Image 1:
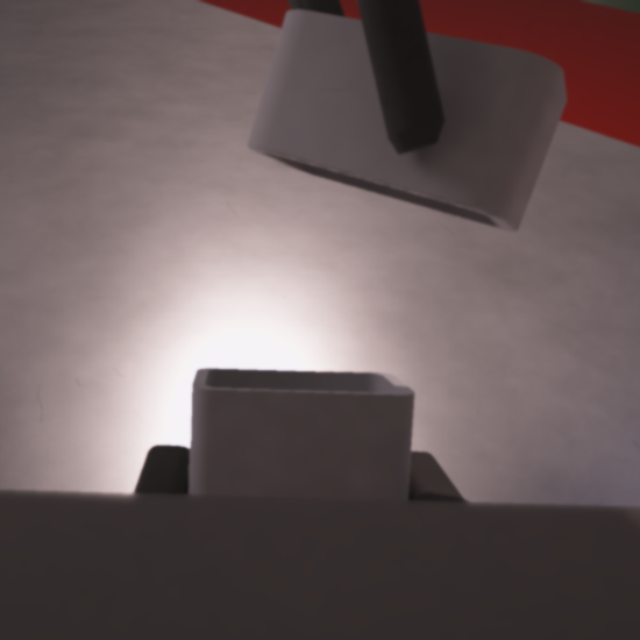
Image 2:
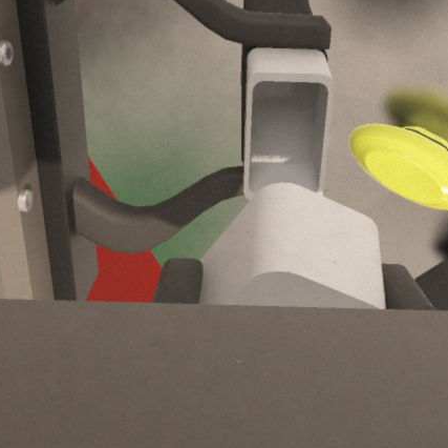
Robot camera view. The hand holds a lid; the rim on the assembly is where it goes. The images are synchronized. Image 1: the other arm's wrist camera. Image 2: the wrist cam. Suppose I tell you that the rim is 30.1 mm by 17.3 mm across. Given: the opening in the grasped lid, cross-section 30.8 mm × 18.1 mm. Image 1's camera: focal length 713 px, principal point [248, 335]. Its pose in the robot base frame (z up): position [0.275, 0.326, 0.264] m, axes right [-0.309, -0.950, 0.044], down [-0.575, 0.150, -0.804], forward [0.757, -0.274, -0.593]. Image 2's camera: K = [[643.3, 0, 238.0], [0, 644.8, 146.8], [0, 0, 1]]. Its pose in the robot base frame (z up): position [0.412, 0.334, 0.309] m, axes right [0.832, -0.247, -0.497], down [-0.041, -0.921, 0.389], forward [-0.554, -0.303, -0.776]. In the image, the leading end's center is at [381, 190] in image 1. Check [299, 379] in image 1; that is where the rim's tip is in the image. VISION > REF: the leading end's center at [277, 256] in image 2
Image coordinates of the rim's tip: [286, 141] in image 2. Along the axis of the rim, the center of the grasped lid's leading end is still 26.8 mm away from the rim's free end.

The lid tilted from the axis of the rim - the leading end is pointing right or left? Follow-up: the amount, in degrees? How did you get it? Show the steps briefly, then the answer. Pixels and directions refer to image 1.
Leading end at [381, 190]
10 mm back along its center line: [406, 116]
If it were straight, that would be at [385, 113]
The difference has a component of 20.6 px right
At about 7.66 px/mm, that's 20.6 / 7.66 = 2.7 mm
Its back end leans asin(2.7 / 10) = 16° that way, so its leading end points left
Answer: left, 16°
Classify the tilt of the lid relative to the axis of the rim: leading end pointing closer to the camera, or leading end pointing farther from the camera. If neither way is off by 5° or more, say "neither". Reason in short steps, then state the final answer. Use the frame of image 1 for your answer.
If it were straight, the lid would be seen about 95° from end-on
It's seen about 94° from end-on
Its back end leans 95 - 94 = 1° closer to the camera, so its leading end points farther from the camera
Answer: neither
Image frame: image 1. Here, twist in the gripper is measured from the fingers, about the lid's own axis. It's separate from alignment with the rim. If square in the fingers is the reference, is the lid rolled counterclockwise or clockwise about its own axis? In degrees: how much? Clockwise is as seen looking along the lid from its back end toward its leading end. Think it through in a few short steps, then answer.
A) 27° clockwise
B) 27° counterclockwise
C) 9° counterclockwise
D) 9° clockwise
Across its leading end, its midline runs from [268, 158] to [512, 227]
Square in the fingers, that would run from [256, 150] to [504, 229]
So it's rolled about 27° clockwise
Answer: A
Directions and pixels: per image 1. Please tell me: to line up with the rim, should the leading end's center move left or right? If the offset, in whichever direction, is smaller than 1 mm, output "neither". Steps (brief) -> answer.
Leading end at [381, 190], rim at [299, 379]
Gap along the axis ≈ 26.8 mm
Pushed straight on, it lands at [370, 385]
Its miss has a component of 71.7 px right
Scale that way ≈ 7.14 px/mm
Offset = 71.7 / 7.14 = 10.0 mm
Answer: left
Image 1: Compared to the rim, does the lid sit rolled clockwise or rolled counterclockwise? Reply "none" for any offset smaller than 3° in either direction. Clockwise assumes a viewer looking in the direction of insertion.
clockwise
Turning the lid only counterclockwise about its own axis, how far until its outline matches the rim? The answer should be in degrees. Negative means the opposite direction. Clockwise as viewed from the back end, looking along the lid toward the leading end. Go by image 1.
27
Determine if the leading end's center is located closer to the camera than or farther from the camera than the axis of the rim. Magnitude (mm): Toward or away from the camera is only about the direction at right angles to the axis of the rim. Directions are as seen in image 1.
closer, 1.3 mm
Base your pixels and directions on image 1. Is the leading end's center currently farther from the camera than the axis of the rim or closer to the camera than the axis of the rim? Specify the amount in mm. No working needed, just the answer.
closer, 1.3 mm
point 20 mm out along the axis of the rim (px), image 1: [305, 238]
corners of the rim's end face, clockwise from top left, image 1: [197, 366], [391, 372], [419, 395], [190, 388]
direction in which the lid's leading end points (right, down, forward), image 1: [-0.29, 0.94, 0.18]
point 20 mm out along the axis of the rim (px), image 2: [293, 190]
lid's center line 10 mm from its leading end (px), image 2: [275, 304]
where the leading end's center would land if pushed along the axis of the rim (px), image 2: [271, 181]
